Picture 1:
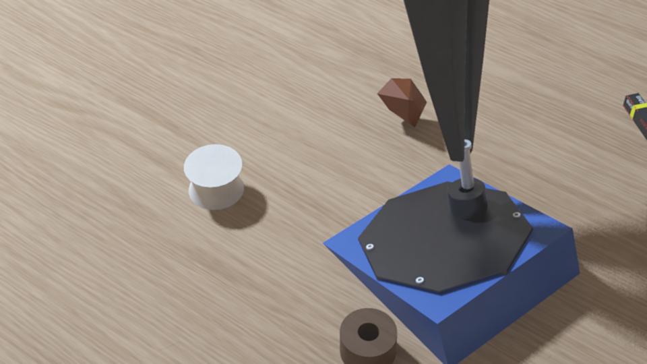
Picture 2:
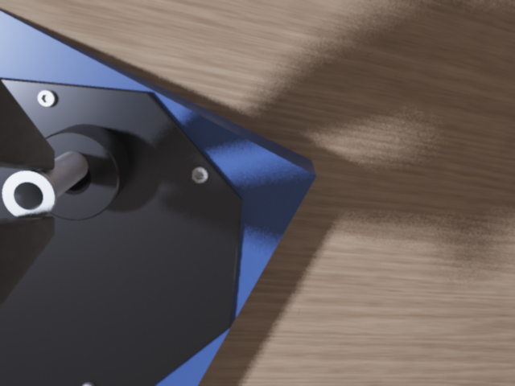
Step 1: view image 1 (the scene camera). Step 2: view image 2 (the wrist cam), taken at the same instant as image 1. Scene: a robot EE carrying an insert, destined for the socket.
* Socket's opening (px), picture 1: (466, 188)
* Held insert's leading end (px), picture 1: (468, 185)
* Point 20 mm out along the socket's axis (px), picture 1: (462, 160)
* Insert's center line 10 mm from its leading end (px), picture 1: (466, 171)
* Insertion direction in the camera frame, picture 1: [0.19, 0.81, 0.56]
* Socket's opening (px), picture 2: (72, 177)
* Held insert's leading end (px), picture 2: (73, 166)
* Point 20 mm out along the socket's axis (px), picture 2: (45, 197)
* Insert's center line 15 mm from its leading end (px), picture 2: (53, 179)
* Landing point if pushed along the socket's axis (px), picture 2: (73, 165)
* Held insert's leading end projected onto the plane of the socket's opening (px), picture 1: (468, 185)

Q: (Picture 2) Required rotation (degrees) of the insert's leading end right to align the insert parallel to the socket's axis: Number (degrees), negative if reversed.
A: 0

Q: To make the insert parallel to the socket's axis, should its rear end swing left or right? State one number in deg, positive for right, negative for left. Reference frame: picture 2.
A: 0

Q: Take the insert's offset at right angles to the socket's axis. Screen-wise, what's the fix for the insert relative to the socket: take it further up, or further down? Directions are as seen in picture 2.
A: Take it further down on the screen.

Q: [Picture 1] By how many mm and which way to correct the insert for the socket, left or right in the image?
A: 1.5 mm left

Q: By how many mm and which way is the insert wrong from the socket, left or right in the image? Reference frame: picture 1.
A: 1.5 mm right
